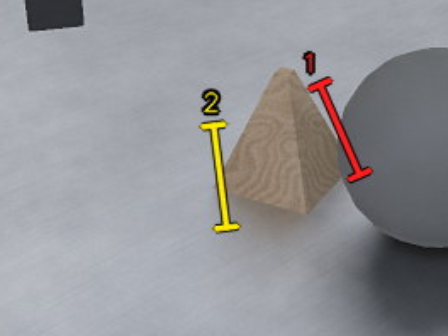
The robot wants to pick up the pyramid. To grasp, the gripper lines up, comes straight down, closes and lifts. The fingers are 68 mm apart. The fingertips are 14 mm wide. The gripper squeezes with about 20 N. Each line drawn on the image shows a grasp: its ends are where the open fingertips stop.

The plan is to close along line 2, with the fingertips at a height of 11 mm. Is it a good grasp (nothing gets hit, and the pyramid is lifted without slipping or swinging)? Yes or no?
No
